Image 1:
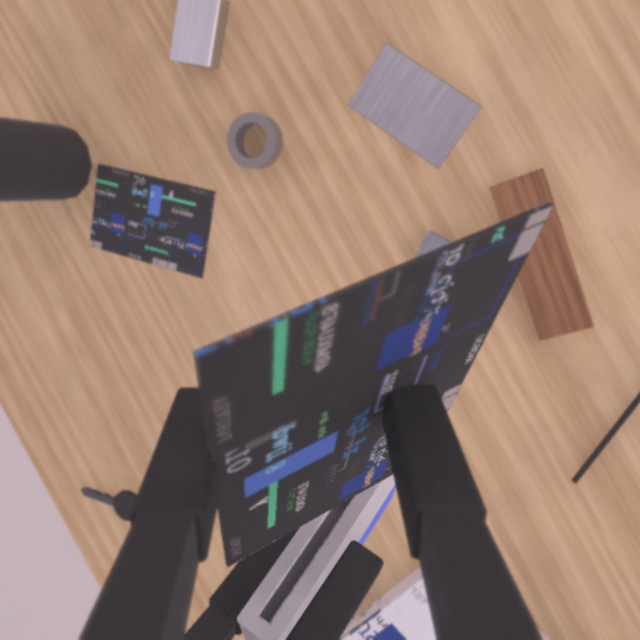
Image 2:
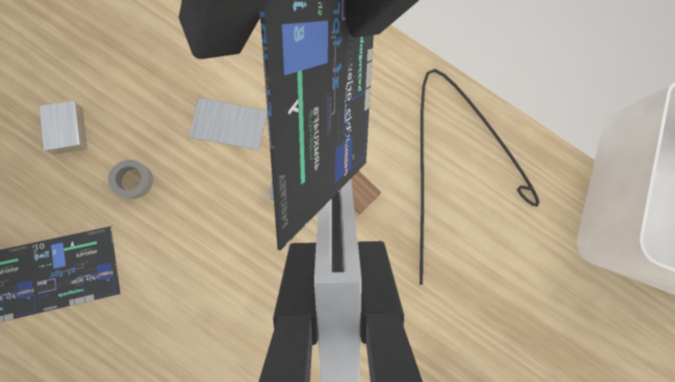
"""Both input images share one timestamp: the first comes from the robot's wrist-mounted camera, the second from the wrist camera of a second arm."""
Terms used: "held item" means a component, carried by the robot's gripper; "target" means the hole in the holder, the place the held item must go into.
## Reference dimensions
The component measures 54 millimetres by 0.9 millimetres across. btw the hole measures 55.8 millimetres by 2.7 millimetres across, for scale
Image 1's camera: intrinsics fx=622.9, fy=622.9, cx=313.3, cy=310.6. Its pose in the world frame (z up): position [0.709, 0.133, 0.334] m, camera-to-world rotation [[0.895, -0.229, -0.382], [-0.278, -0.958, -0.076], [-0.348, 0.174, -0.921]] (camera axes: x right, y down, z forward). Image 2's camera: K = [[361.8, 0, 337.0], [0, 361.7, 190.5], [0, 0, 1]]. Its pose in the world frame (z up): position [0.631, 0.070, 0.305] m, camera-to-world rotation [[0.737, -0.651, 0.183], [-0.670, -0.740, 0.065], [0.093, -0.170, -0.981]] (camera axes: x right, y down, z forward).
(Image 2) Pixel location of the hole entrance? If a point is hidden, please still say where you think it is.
(336, 202)

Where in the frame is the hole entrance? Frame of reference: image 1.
(335, 512)

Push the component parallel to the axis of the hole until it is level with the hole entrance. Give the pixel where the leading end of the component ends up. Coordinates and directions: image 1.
(331, 509)

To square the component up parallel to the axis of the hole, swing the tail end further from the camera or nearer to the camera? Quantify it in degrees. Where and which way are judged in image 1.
Nearer, 1.2 degrees

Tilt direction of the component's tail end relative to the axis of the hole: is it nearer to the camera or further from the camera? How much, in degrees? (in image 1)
Further, 1.2 degrees

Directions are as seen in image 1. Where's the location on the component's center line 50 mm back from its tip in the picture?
(358, 405)

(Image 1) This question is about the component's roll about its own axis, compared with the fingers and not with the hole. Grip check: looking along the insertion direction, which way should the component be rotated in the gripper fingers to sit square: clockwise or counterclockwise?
Clockwise

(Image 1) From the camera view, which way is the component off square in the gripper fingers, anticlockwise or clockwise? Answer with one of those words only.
anticlockwise

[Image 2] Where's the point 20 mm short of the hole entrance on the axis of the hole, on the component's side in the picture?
(334, 135)

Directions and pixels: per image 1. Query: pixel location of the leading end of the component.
(331, 507)

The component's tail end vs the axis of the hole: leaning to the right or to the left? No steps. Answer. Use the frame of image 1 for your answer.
Right

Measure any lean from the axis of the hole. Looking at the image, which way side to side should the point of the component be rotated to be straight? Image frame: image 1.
Right

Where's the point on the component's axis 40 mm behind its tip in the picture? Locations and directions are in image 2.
(333, 43)

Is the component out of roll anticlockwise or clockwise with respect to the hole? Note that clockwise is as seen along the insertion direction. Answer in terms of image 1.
Clockwise

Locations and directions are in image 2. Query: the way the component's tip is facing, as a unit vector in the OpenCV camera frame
[-0.02, 0.89, 0.46]

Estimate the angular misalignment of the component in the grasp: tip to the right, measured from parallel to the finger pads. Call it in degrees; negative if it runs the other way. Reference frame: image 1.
-3.8

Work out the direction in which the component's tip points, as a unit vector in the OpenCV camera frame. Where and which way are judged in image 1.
[-0.07, 0.60, 0.80]

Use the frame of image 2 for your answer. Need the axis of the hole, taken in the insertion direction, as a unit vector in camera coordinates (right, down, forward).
[0.02, 0.87, 0.50]

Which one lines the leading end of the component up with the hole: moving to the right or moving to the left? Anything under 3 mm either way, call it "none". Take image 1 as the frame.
none

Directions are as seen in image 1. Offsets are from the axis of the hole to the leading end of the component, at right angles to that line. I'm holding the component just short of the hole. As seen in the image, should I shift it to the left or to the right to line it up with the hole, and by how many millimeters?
To the right, 1 mm

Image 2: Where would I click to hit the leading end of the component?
(331, 197)

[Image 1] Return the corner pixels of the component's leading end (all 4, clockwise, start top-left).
(231, 561), (417, 456), (419, 459), (233, 564)

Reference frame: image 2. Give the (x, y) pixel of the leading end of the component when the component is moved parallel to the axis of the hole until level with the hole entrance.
(331, 203)

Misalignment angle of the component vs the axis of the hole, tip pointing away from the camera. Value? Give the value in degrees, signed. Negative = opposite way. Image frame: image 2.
-2.3

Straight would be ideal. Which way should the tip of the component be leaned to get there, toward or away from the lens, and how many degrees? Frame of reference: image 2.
Away from the lens, 2.3°

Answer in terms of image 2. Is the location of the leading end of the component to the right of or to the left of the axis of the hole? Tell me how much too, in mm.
Left, 1 mm
